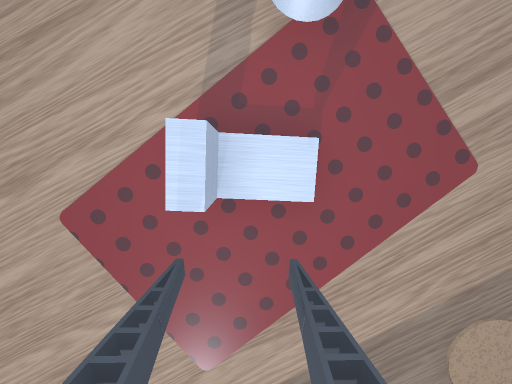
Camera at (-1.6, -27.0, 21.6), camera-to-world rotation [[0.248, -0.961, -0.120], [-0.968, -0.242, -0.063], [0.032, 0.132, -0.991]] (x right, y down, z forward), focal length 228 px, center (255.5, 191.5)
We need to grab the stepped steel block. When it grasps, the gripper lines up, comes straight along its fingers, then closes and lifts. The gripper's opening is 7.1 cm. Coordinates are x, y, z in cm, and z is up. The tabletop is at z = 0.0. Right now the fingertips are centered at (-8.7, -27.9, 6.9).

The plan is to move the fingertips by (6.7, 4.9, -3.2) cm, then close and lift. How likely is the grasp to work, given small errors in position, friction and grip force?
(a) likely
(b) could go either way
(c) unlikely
a

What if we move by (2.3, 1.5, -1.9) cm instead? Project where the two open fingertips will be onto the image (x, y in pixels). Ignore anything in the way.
(178, 221) and (274, 222)

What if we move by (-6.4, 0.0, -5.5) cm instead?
(186, 301) and (261, 301)

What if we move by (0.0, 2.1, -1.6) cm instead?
(162, 250) and (258, 251)

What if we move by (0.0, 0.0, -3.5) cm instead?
(196, 247) and (281, 248)
